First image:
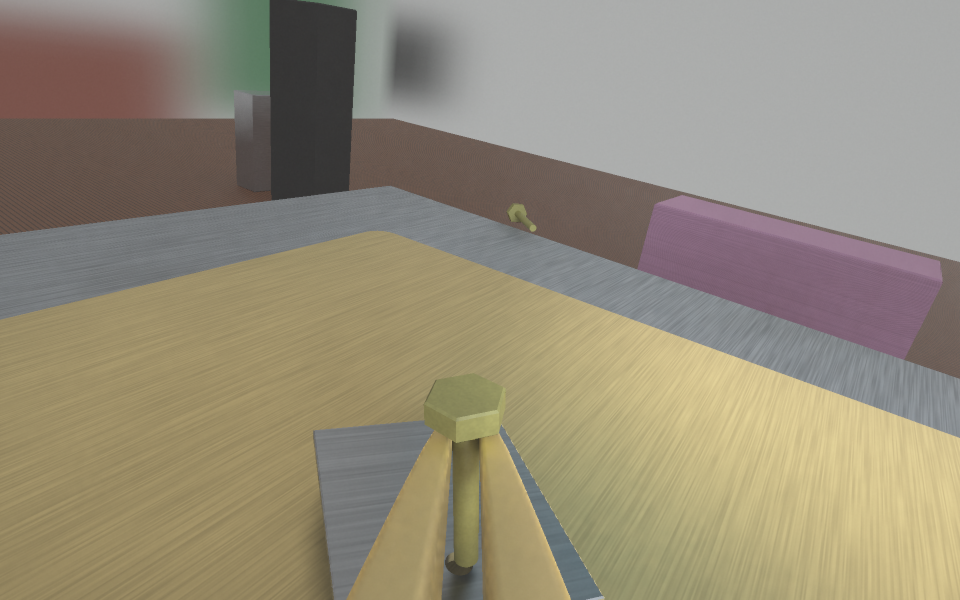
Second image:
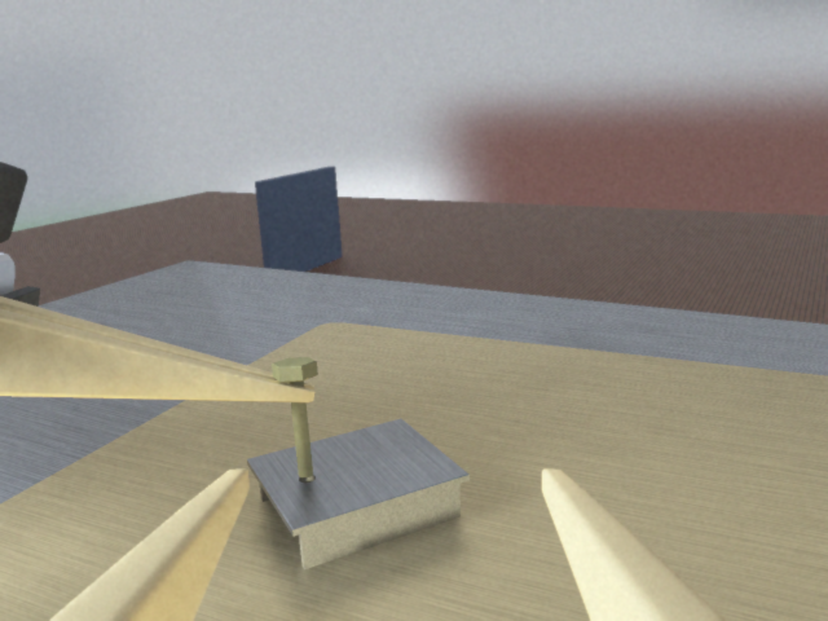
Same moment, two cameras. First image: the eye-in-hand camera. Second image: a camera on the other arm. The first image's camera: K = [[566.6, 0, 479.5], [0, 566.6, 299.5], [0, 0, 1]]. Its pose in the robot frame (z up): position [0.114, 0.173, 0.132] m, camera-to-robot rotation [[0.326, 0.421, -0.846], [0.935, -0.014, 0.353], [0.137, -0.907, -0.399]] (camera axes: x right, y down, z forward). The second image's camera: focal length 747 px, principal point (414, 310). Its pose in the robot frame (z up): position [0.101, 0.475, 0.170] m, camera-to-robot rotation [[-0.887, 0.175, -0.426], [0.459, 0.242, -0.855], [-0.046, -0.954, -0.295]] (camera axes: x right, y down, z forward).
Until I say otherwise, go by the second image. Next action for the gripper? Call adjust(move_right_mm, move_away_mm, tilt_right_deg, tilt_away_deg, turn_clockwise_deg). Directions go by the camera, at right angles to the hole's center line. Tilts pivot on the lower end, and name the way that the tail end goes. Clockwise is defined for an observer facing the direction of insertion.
adjust(0.3, 1.4, 0, -7, 0)
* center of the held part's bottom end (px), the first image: (466, 557)
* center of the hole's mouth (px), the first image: (459, 563)
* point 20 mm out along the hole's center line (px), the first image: (469, 499)
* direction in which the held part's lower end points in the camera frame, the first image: [-0.01, 0.91, 0.41]
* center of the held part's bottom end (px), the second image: (306, 475)
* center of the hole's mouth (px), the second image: (307, 478)
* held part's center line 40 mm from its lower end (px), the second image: (295, 378)
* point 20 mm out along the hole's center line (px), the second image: (302, 433)
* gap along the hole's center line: 2.3 mm
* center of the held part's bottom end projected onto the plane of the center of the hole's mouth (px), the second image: (306, 480)
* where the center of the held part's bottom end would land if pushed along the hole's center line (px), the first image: (465, 564)
